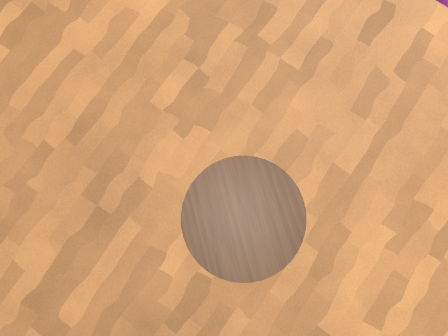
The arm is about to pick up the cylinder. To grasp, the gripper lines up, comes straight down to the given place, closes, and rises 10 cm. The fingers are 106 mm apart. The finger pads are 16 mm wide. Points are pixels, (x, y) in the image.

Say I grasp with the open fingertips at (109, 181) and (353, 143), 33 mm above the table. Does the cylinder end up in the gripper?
No
